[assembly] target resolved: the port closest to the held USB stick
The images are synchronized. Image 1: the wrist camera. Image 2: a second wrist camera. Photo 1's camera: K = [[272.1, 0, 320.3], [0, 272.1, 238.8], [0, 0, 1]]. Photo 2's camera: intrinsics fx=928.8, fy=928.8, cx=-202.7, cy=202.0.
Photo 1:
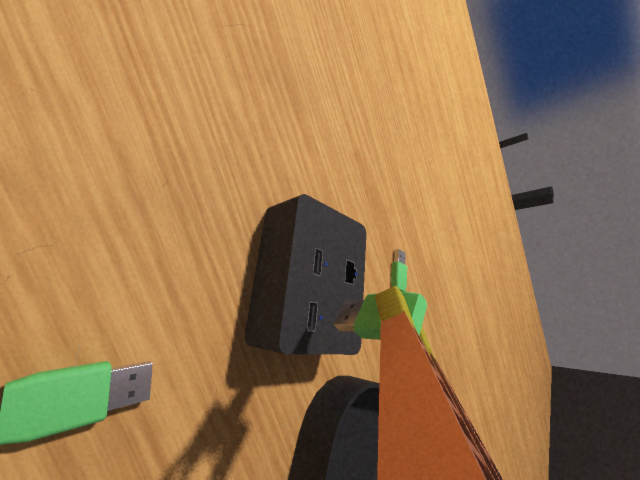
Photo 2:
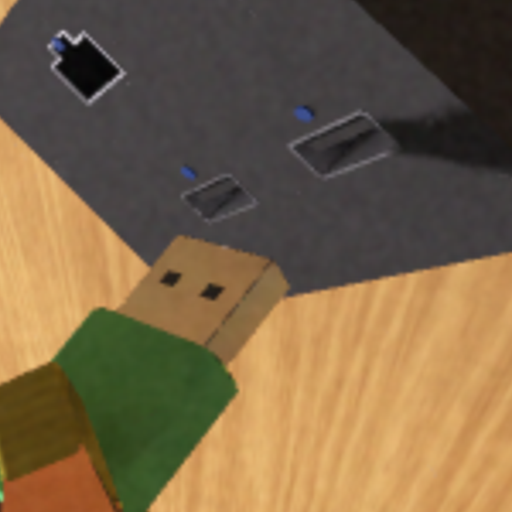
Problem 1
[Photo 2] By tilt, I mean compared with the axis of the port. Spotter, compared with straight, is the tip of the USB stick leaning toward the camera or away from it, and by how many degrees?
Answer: Toward the camera, 4°
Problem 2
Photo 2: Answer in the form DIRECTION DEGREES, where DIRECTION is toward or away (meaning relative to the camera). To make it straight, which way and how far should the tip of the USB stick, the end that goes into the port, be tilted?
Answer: away 4
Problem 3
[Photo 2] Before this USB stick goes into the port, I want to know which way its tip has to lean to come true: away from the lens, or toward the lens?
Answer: Away from the lens
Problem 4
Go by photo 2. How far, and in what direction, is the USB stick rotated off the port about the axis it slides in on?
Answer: 31 degrees clockwise
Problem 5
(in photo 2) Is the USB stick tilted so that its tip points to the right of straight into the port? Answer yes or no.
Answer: no
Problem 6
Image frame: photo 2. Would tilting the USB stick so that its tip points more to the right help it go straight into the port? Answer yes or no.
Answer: yes
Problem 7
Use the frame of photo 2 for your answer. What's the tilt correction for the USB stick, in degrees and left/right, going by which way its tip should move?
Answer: 4° right
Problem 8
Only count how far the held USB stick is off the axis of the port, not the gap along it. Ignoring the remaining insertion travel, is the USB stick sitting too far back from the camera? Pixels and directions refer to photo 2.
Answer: Yes.
